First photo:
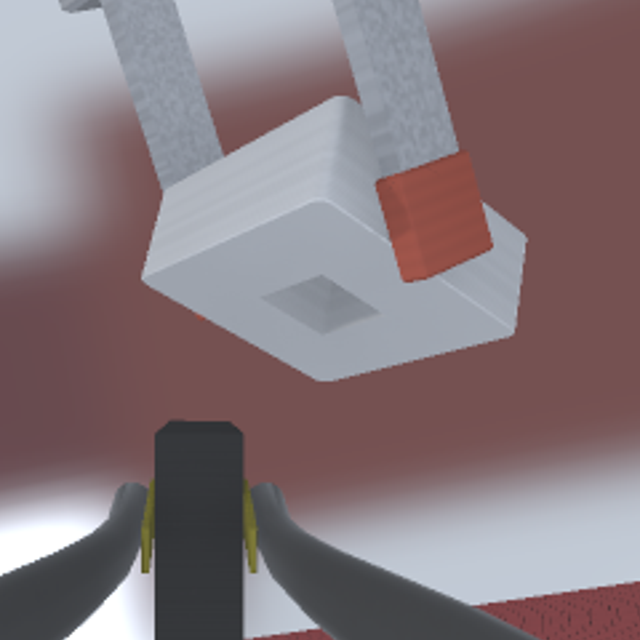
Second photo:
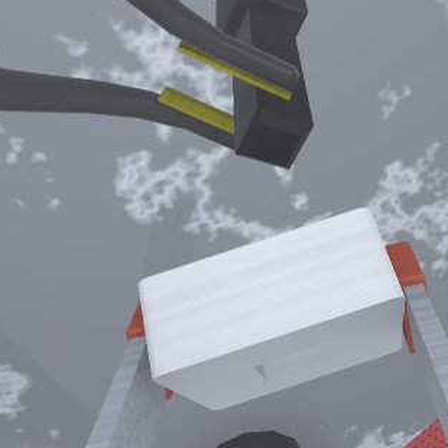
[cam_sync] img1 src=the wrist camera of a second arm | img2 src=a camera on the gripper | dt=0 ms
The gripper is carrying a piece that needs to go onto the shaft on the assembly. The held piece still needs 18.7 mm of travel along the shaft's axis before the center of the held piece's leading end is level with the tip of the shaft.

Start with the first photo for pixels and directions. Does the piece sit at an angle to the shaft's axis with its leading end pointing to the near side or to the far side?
Near side
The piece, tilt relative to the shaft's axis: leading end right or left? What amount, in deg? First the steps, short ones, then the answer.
Leading end at [322, 306]
10 mm back along its center line: [332, 252]
If it were straight, that would be at [321, 244]
The difference has a component of 12.0 px right
At about 6.21 px/mm, that's 12.0 / 6.21 = 1.9 mm
Its rear end leans asin(1.9 / 10) = 11° that way, so its leading end points left
=> 11° left
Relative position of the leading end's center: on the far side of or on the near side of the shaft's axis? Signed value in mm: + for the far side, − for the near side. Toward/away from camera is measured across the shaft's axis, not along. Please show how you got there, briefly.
The first photo: leading end at [322, 306], shaft at [199, 421]
The second photo: leading end at [272, 279], shaft at [274, 146]
Let g be the gap along the axis, d the offset away from the first photo's camera, and s the offset to the right in the first photo
s ≈ 19.1 mm
In the first photo it looks 18.5 mm out along the axis: 1.0 g - 0.03 d = 18.5
In the second photo it looks -3.6 mm across the axis (right is positive): 0.85 d - 0.53 s = -3.6
Solving: g = 18.7 mm, d = 7.7 mm
=> 7.7
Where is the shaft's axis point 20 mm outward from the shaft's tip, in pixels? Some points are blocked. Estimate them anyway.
[199, 291]
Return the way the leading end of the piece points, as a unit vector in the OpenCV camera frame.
[-0.21, 0.92, -0.34]
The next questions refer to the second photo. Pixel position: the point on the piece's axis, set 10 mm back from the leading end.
[285, 326]
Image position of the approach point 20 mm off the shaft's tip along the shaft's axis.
[282, 212]
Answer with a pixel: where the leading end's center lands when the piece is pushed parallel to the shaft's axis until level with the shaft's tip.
[267, 215]
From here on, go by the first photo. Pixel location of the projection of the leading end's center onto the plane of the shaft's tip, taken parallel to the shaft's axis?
[322, 423]
